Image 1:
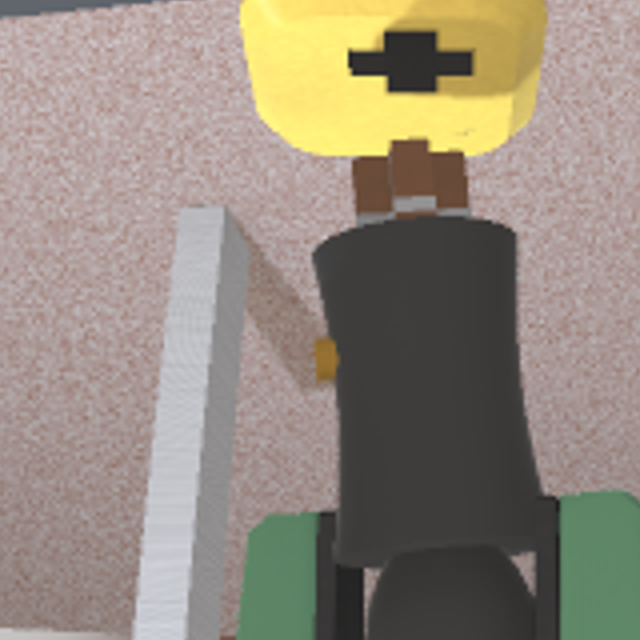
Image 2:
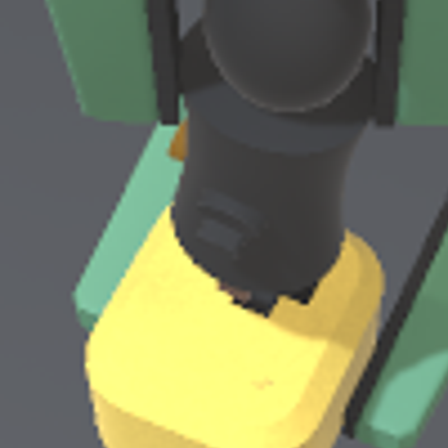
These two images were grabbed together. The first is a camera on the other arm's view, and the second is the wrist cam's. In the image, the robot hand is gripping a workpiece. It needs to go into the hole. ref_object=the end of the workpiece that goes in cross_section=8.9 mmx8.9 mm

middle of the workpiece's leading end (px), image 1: (407, 161)
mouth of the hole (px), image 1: (411, 63)
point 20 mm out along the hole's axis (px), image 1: (409, 296)
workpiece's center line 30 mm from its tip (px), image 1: (443, 534)
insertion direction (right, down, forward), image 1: [0.00, -0.86, 0.52]
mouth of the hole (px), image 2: (270, 271)
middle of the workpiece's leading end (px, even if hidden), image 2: (252, 261)
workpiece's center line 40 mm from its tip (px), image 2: (287, 8)
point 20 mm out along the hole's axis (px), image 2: (271, 152)
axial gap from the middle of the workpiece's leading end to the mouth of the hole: 7 mm
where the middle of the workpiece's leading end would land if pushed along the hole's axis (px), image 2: (252, 299)
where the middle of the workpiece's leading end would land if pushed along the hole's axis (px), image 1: (408, 85)
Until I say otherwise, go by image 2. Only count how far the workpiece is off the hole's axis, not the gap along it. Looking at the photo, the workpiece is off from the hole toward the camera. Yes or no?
Yes
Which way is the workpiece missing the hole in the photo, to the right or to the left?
It's missing it to the left.
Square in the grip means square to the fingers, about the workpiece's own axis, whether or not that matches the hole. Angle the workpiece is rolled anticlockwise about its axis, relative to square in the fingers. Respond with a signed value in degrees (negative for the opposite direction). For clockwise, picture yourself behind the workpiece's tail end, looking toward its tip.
-25
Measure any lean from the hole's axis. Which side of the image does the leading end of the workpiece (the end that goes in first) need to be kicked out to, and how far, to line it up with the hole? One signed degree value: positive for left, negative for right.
-4°
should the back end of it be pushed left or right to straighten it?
left
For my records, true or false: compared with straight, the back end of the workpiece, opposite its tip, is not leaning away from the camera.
True
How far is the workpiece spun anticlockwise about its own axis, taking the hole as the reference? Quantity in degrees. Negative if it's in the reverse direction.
-2
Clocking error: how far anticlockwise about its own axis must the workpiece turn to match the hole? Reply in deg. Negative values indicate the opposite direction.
2
